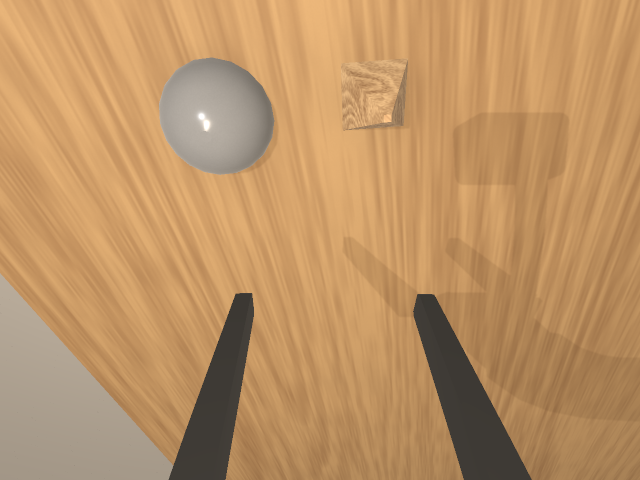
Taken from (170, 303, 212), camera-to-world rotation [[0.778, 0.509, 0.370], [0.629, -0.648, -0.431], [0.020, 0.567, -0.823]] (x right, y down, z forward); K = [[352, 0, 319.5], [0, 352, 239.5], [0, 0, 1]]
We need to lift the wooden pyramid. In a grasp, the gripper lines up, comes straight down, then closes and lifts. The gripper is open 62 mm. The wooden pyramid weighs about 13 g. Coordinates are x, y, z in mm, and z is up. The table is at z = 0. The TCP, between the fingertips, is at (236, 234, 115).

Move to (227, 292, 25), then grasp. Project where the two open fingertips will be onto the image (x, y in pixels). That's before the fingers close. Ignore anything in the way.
(324, 102) and (445, 105)

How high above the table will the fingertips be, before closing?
25 mm

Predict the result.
It's held firmly, and lifts cleanly.

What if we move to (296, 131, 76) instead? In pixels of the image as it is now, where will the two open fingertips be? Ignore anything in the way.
(252, 389) and (346, 388)

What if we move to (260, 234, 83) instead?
(303, 276) and (432, 277)
